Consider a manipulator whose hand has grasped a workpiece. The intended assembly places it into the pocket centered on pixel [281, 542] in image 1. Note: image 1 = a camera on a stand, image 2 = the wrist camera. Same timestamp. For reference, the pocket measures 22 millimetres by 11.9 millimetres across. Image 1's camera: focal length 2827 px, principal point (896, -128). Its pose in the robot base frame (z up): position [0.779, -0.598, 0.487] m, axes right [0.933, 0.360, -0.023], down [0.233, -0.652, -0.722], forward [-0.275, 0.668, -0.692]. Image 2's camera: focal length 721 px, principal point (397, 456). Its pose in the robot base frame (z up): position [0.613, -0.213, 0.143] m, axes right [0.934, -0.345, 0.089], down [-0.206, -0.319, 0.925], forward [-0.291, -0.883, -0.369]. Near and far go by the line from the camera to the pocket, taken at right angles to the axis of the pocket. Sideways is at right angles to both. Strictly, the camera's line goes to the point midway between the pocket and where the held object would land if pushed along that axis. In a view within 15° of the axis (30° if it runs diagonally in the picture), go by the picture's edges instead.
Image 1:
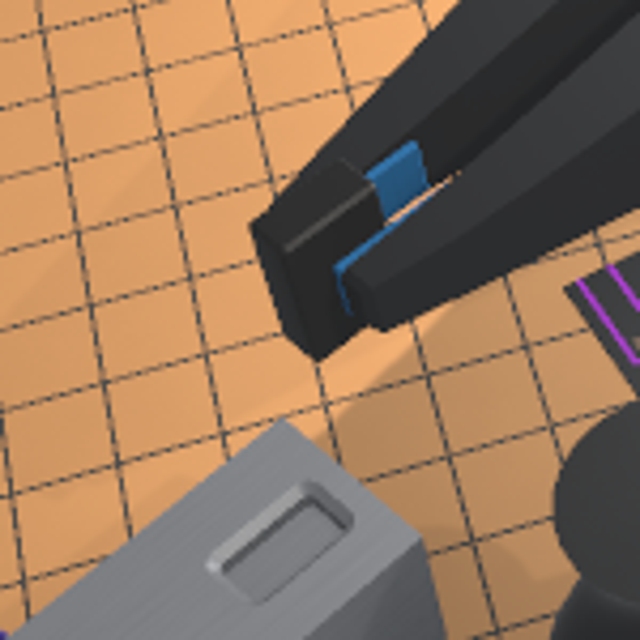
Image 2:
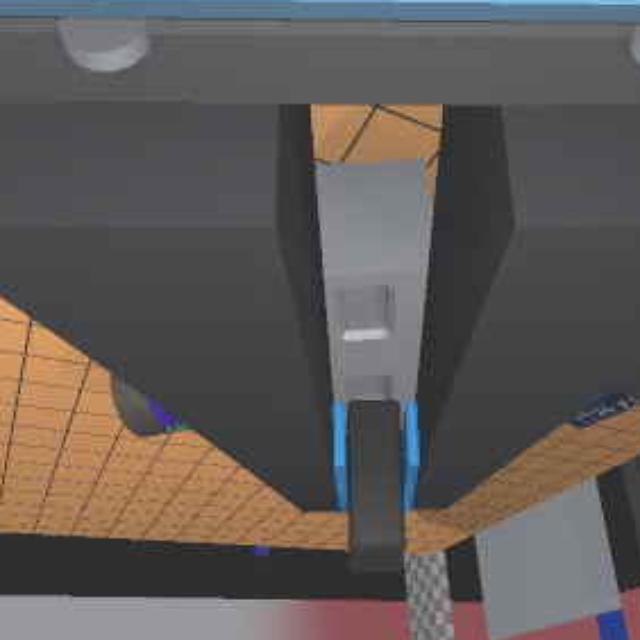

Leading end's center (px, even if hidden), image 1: (346, 317)
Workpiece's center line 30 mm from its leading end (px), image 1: (312, 207)
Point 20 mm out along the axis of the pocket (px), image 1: (262, 480)
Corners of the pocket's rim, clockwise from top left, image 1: (214, 562), (306, 486), (347, 522), (255, 599)
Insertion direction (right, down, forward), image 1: [0.02, 0.72, 0.69]
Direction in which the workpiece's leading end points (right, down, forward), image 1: [0.06, 0.74, 0.67]
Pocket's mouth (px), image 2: (365, 314)
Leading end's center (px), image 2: (373, 419)
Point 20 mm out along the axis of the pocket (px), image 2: (371, 380)
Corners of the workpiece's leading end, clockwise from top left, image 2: (350, 400), (395, 399), (392, 436), (352, 437)
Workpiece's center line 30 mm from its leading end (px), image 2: (376, 555)
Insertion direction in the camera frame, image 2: [-0.09, -0.93, 0.37]
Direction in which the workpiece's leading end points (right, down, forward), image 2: [-0.04, -0.93, 0.37]
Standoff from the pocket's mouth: 4.28 cm
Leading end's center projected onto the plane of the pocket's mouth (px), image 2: (359, 256)
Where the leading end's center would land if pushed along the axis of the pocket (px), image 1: (381, 454)

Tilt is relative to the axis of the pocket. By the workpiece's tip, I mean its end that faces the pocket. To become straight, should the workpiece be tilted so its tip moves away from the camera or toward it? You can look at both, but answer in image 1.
It should be tilted so its tip moves away from the camera.

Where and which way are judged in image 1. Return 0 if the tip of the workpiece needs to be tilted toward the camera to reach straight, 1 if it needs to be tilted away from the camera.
1

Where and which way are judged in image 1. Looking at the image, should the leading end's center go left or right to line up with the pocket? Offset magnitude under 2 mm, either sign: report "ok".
Left

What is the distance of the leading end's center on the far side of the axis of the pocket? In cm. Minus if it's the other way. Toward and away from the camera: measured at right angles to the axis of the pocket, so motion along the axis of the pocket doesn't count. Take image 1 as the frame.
1.20

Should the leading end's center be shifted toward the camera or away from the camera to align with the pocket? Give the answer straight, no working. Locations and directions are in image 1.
Toward

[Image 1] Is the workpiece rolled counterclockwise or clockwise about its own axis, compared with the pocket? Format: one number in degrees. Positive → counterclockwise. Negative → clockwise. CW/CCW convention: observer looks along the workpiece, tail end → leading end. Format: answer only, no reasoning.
-2

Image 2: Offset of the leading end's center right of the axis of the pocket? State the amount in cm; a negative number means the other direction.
-0.03
